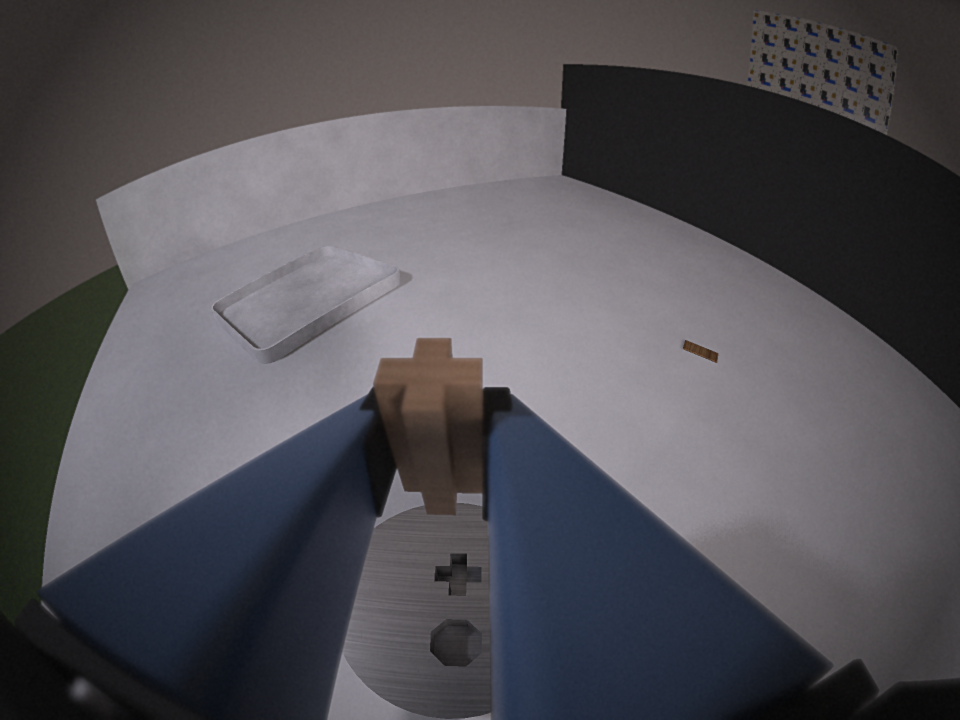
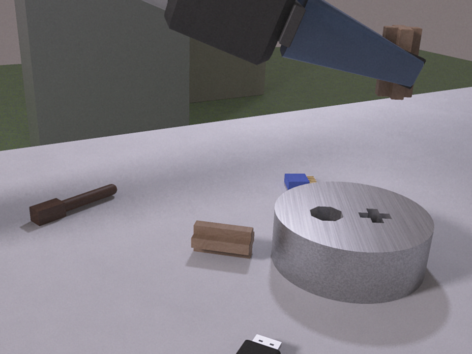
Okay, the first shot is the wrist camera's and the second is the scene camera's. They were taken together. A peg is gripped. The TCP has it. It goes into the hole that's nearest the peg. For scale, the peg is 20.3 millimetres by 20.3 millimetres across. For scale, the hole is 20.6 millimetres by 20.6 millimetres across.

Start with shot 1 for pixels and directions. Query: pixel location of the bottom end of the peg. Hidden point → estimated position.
(443, 481)
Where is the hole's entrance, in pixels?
(457, 574)
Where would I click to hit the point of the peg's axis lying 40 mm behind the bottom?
(428, 369)
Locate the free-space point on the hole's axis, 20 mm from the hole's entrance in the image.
(455, 559)
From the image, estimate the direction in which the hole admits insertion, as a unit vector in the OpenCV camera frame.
[0.00, 0.76, 0.65]
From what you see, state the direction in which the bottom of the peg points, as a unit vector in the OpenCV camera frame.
[0.00, 0.76, 0.65]
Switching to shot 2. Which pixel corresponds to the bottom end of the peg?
(393, 95)
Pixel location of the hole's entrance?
(374, 215)
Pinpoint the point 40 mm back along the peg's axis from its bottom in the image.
(402, 27)
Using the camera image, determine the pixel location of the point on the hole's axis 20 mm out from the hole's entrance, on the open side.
(379, 187)
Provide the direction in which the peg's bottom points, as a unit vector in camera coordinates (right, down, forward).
[-0.03, 0.92, 0.38]
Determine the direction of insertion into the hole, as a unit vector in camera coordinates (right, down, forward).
[-0.04, 0.92, 0.39]
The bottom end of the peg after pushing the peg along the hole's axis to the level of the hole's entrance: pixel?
(374, 215)
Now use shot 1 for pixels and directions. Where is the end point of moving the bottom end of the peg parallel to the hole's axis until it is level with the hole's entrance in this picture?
(458, 574)
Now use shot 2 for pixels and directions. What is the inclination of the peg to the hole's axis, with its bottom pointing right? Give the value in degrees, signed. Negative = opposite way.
0
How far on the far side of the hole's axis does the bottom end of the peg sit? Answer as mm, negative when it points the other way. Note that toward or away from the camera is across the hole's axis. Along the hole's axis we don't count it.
0
